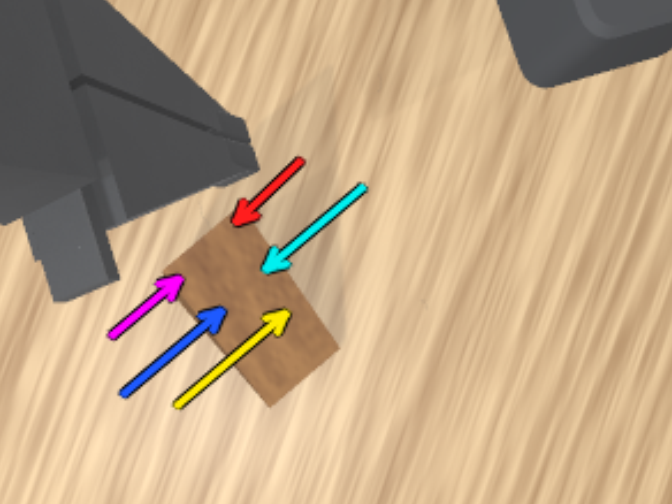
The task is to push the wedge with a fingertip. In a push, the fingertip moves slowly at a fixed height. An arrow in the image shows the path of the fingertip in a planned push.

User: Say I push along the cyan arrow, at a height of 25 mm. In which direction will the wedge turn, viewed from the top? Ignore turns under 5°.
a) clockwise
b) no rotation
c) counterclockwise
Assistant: b
